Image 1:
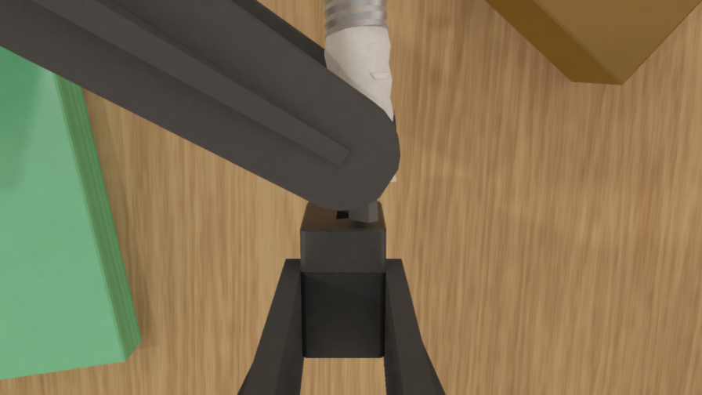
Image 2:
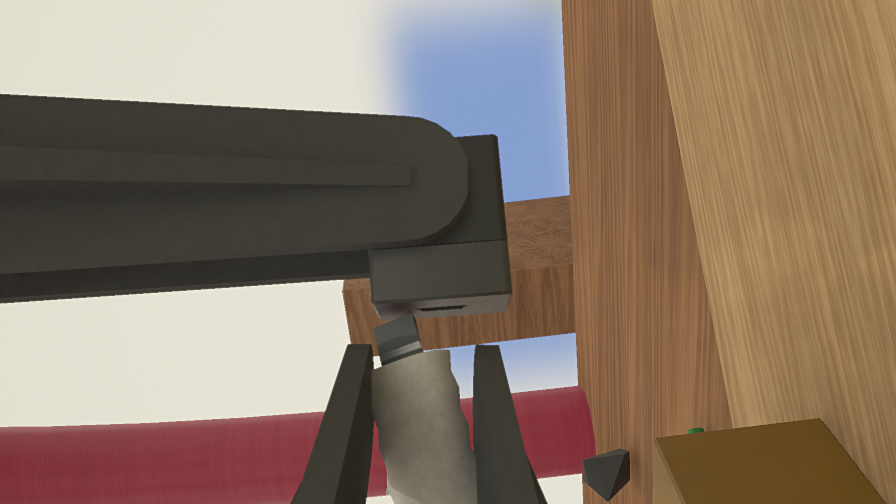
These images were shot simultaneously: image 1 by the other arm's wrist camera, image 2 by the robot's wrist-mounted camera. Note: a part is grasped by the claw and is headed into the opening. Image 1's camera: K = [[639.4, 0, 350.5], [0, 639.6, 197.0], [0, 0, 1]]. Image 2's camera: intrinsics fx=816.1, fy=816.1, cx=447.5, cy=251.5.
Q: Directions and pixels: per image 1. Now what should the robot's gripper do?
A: Swing the part's back end 3 deg to the right and 10 deg toward the viewer, pivoting on its tip. Roll it 28 deg clockwise, as seen from its back end. Shift the part 0.0037 m to the left and 0.0073 m away from the viewer. Then slide it straight in.
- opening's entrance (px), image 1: (343,213)
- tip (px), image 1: (364,220)
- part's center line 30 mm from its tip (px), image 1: (356,44)
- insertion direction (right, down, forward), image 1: [0.00, 0.97, 0.24]
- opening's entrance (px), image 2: (443,308)
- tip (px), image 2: (396,321)
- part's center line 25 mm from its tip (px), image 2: (435,486)
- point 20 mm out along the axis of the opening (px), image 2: (453,447)
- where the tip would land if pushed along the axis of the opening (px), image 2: (395,316)
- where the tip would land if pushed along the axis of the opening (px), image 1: (364,224)
